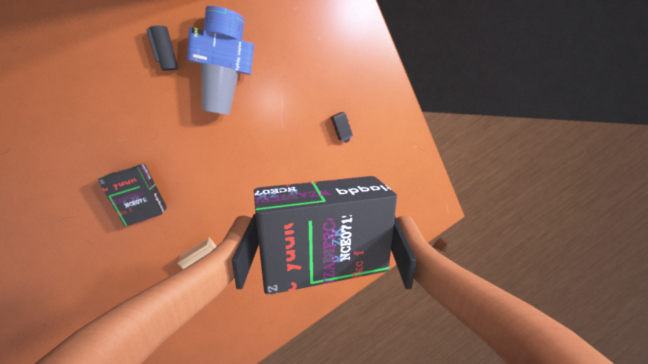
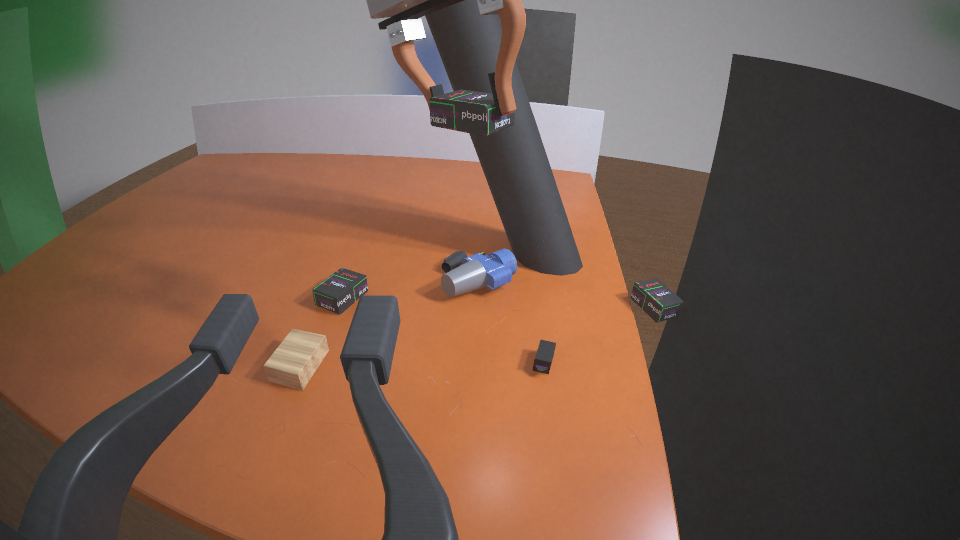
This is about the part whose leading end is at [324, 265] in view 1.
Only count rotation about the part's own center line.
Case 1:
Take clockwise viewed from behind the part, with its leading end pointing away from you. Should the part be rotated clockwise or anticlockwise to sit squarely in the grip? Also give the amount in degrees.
clockwise, 15°
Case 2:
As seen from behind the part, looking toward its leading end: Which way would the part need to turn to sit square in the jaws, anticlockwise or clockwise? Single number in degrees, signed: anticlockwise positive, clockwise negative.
-15
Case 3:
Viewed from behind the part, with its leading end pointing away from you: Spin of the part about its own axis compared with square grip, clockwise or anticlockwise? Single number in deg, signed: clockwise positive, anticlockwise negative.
-15
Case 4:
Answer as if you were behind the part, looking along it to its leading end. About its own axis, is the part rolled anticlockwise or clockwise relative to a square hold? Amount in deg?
anticlockwise, 15°
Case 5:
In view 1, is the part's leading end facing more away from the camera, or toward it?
away
